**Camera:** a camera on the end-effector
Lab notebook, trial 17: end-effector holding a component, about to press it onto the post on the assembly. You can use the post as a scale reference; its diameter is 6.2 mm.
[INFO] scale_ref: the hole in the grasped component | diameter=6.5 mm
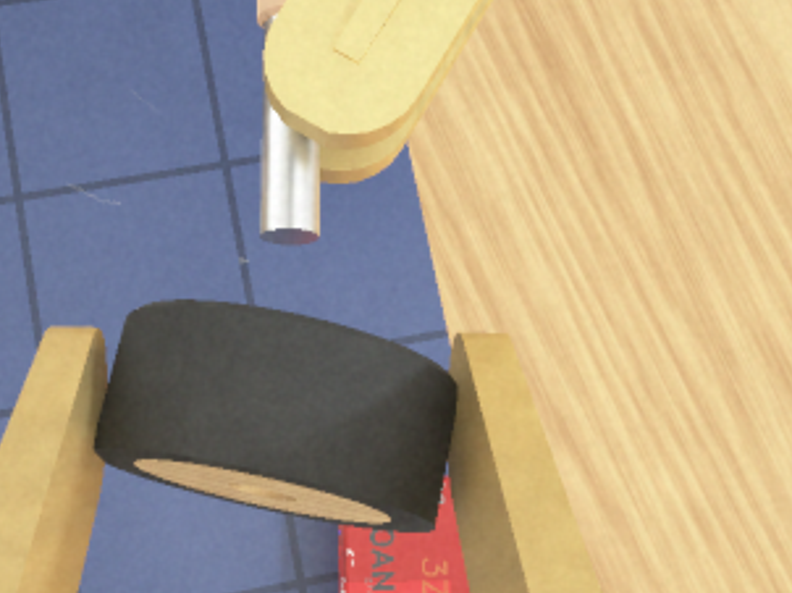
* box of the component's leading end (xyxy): [128, 296, 461, 398]
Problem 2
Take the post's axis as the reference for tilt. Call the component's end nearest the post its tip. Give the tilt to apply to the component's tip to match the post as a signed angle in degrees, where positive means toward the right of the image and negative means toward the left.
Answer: -11.7°
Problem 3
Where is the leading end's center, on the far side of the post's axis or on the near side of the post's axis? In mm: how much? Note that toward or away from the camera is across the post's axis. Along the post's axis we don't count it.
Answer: near side, 5.7 mm
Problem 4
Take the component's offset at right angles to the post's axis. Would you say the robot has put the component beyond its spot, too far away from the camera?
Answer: No
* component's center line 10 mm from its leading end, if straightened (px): (292, 456)
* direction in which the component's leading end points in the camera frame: [0.21, -0.93, 0.31]
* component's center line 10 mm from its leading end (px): (270, 454)
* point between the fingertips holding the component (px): (278, 378)
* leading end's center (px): (293, 351)
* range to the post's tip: 13.8 cm
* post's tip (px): (289, 236)
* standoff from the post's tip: 13.2 mm
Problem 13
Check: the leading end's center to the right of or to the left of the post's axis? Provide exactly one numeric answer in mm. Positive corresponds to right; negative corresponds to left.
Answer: +0.6
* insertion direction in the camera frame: [0.01, -0.95, 0.30]
